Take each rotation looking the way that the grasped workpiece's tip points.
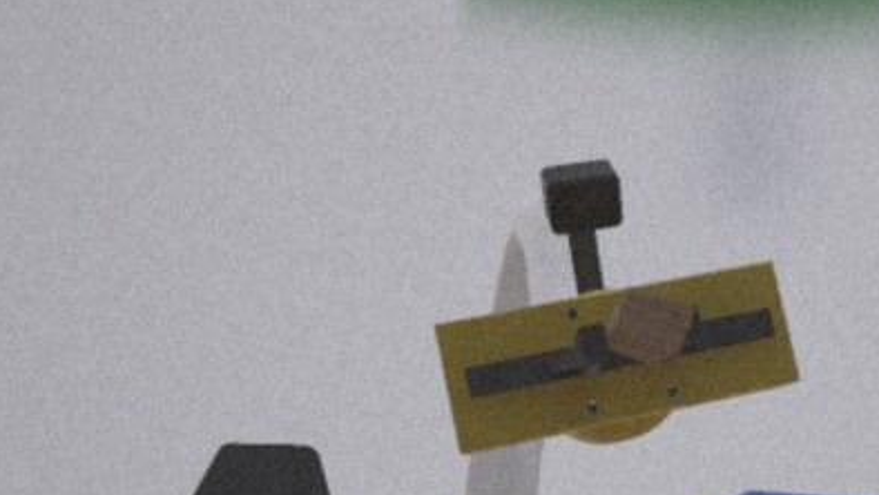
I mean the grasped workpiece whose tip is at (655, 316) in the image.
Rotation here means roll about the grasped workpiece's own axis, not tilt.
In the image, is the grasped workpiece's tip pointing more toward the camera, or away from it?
toward
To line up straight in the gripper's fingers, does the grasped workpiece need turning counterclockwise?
no
